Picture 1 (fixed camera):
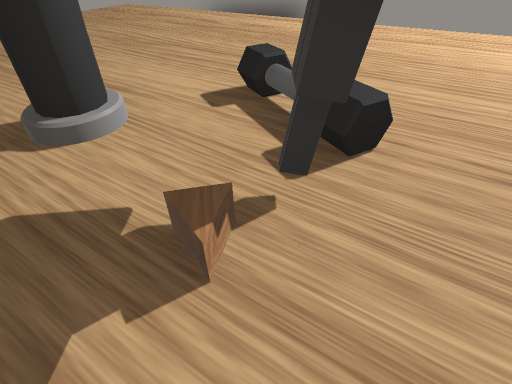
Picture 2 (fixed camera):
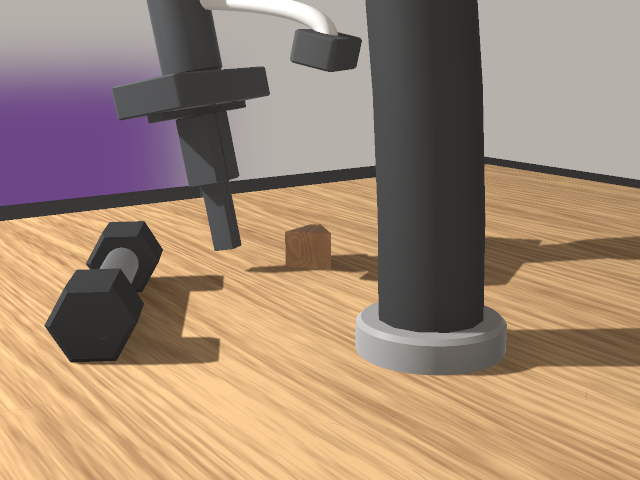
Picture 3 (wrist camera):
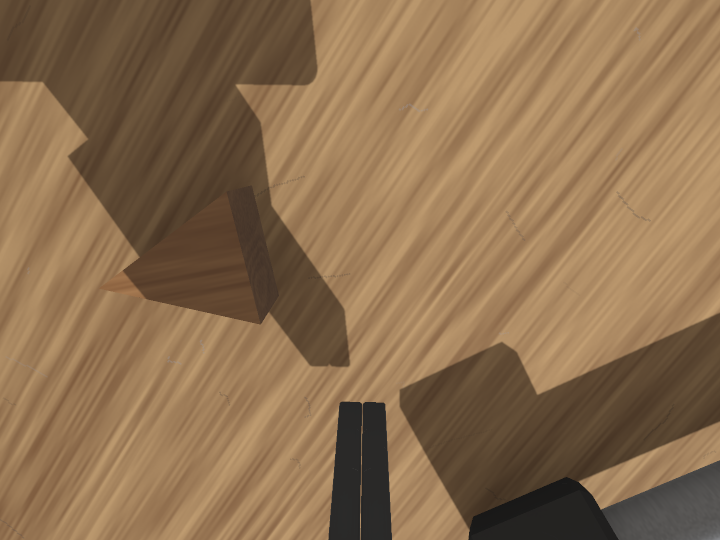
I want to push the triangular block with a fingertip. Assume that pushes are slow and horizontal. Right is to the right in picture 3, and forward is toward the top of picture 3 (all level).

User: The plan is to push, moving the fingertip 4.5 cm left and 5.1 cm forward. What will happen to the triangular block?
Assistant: It slides, and turns counterclockwise by about 30° (seen from above).

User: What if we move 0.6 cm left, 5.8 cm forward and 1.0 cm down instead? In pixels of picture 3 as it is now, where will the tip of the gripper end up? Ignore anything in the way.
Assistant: (342, 238)

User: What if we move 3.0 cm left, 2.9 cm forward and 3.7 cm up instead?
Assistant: (232, 396)

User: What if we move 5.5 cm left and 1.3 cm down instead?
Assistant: (204, 403)
